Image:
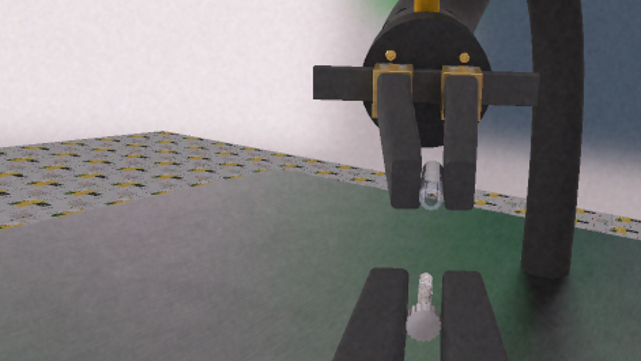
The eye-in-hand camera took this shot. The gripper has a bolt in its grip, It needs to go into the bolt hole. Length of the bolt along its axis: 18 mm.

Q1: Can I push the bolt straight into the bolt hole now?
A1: No. Shift the bolt 6.9 mm closer to the camera. Then slide it straight in.
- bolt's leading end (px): (425, 278)
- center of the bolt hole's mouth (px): (430, 200)
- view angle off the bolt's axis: 30.3 degrees
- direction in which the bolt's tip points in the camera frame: [0.01, -0.23, 0.97]
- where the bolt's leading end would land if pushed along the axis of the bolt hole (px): (429, 224)
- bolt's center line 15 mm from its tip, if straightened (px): (423, 316)
